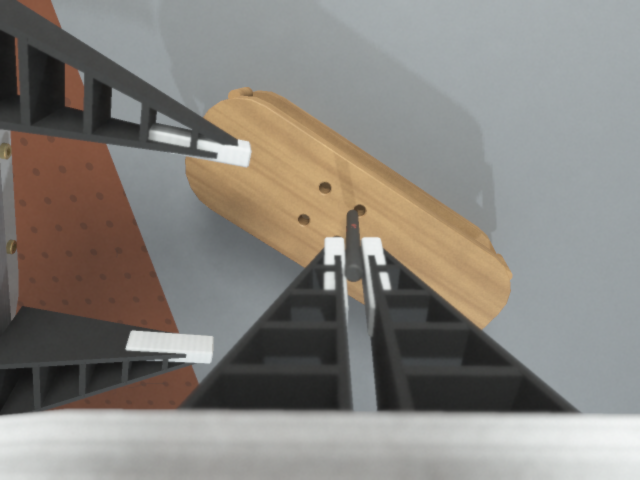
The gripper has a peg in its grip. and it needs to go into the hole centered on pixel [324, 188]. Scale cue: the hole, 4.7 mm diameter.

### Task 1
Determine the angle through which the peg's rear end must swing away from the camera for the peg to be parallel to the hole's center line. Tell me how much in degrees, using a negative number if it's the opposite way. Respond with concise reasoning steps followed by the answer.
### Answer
If it were straight, the peg would be seen about 21° from end-on
It's seen about 12° from end-on
Its rear end leans 21 - 12 = 9° nearer to the camera, so its tip points further from the camera
Answer: 9

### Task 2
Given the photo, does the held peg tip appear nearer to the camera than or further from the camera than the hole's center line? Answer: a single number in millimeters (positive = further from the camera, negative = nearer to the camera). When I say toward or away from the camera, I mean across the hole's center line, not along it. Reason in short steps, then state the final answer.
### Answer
Tip at x=352, y=215, hole at x=324, y=188
Gap along the axis ≈ 2.0 mm
Pushed straight in, it lands at x=352, y=213
Its miss has a component of 15.0 px further from the camera
Scale that way ≈ 2.47 px/mm
Offset = 15.0 / 2.47 = 6.1 mm
Answer: 6.1

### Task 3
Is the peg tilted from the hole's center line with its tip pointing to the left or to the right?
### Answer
left
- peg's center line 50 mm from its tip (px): x=353, y=255
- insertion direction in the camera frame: [0.14, -0.41, 0.90]
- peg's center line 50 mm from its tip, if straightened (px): x=338, y=279
